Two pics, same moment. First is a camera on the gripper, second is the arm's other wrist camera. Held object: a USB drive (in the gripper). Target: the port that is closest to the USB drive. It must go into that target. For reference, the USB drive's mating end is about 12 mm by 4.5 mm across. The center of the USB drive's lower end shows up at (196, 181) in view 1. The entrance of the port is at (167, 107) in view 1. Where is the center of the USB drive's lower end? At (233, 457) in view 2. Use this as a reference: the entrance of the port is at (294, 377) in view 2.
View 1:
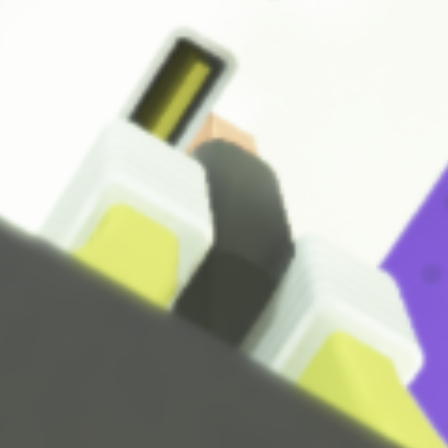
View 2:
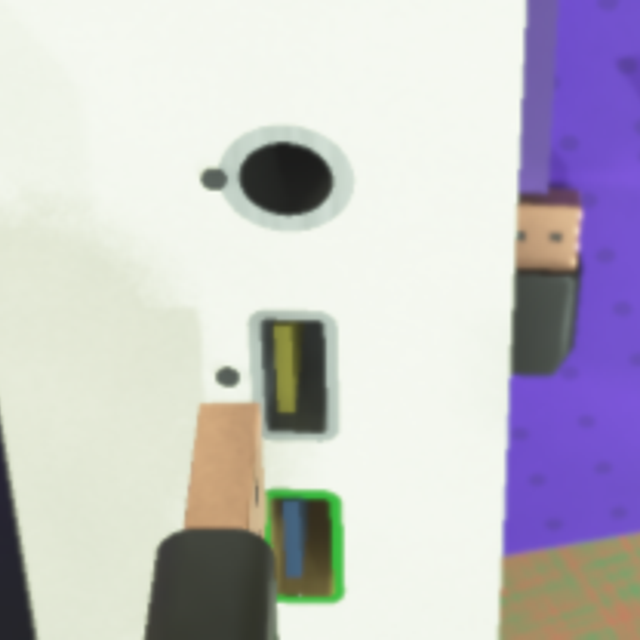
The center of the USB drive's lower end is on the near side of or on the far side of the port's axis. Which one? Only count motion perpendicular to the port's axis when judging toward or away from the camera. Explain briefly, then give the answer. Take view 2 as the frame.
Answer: View 2: leading end at (233, 457), port at (294, 377)
View 1: leading end at (196, 181), port at (167, 107)
Let g be the gap along the axis, d the offset away from view 2's camera, and s the offset to the right in view 2
s ≈ -3.9 mm
In view 2 it looks 6.2 mm out along the axis: 0.72 g + 0.69 d + 0.01 s = 6.2
In view 1 it looks 6.6 mm out along the axis: 0.27 g - 0.62 d - 0.74 s = 6.6
Solving: g = 10.2 mm, d = -1.6 mm
Final answer: Near side

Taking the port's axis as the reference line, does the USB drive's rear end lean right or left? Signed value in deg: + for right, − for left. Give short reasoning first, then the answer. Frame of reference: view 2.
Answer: Leading end at (233, 457)
10 mm back along its center line: (221, 569)
If it were straight, that would be at (216, 569)
The difference has a component of 5.1 px right
At about 14.31 px/mm, that's 5.1 / 14.31 = 0.4 mm
Its rear end leans asin(0.4 / 10) = 2° that way, so its leading end points left
Final answer: 2

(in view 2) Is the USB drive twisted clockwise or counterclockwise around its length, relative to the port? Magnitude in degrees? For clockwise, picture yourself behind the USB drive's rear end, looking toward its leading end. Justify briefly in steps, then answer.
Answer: Across its leading end, its midline runs from (203, 457) to (263, 457)
Matched to the port, that would run from (203, 457) to (263, 457)
So it's rolled about 0°
Final answer: 0°
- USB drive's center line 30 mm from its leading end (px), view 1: (210, 300)
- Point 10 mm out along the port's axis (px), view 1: (173, 138)
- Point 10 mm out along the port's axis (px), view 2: (283, 475)
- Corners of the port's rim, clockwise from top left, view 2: (259, 318), (324, 319), (328, 433), (265, 431)
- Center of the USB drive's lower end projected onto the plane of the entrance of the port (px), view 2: (248, 356)
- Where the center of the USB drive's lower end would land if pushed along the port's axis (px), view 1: (189, 146)

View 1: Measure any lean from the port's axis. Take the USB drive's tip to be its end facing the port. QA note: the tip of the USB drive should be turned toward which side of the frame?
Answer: Left

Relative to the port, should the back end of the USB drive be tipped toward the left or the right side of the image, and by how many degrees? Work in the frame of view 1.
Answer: Toward the right side, 2 degrees
